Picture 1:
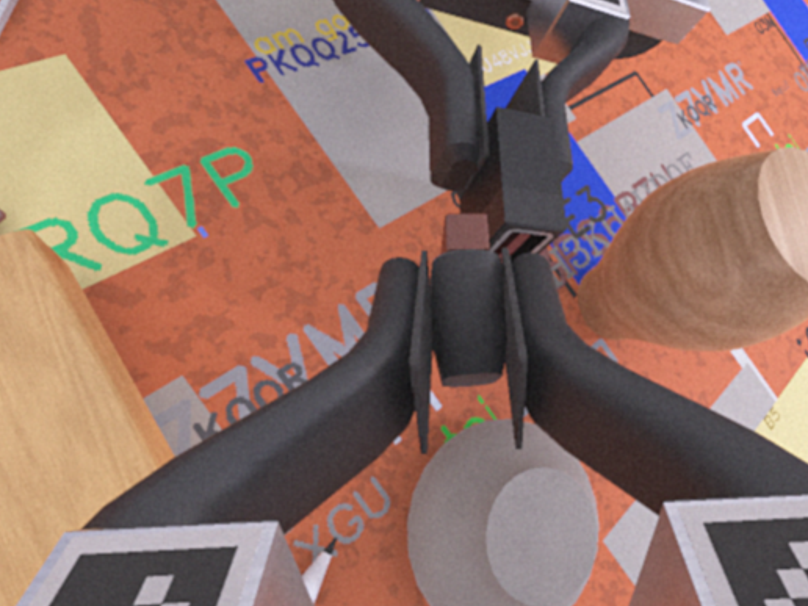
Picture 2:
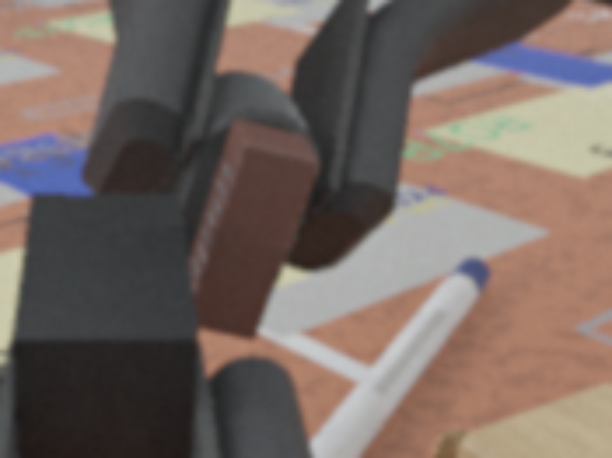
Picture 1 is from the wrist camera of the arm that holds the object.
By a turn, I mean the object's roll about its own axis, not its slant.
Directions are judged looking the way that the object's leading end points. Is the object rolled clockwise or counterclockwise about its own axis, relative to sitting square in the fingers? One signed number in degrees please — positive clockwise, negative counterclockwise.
6

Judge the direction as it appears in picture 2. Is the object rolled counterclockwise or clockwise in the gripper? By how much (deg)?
Counterclockwise, 6 degrees

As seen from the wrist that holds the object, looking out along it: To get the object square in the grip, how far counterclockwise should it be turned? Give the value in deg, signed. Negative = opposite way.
6
